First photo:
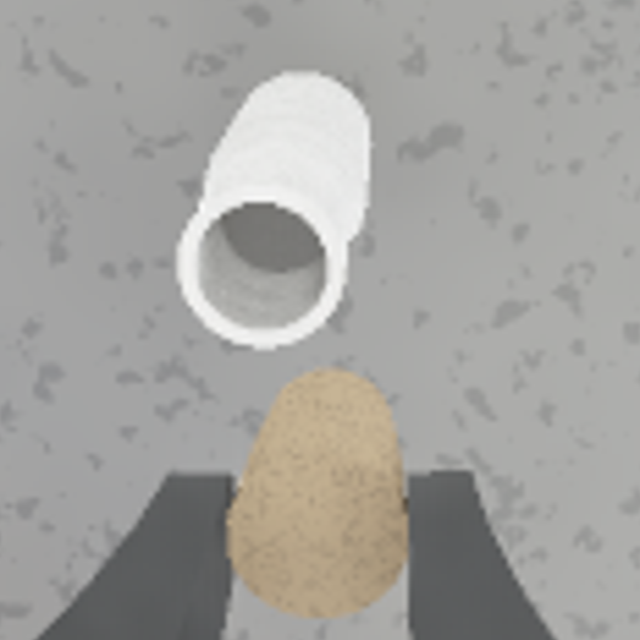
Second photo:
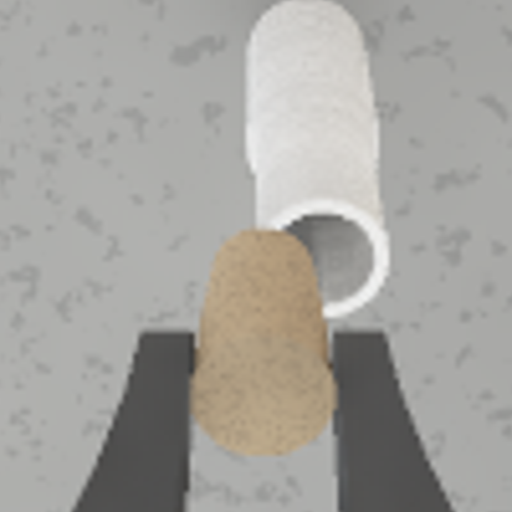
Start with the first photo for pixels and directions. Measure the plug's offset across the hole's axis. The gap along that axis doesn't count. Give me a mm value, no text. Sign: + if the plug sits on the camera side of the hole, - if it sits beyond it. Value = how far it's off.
-10

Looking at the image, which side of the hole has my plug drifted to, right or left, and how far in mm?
Right, 12 mm

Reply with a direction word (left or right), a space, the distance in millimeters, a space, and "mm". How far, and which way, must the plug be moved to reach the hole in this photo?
left 12 mm

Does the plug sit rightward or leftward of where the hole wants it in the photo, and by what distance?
Rightward, 12 mm
